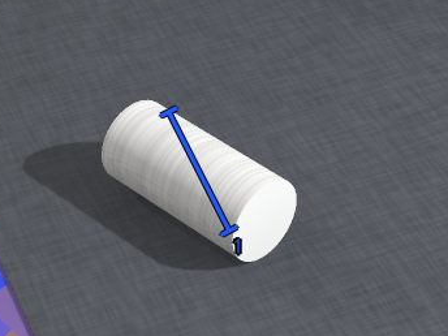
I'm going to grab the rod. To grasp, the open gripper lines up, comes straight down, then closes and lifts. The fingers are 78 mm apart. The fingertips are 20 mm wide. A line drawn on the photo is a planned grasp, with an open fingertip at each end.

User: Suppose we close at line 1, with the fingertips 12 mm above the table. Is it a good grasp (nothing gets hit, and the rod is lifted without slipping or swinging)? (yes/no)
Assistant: no
